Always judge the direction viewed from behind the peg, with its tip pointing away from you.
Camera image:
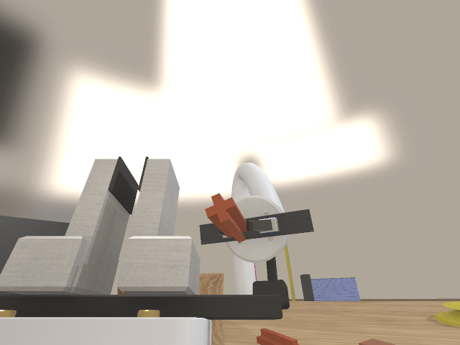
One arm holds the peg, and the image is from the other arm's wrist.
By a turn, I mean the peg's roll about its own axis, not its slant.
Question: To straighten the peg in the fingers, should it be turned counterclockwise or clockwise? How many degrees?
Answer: counterclockwise, 18°

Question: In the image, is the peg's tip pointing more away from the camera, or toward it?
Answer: toward

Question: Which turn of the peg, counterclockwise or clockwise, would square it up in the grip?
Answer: counterclockwise
